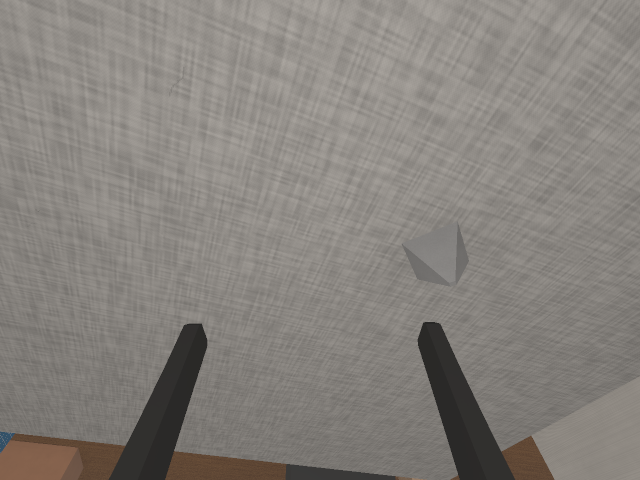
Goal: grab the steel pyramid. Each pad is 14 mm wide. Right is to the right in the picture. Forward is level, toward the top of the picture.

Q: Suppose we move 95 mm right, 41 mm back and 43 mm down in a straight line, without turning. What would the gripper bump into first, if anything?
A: Nothing
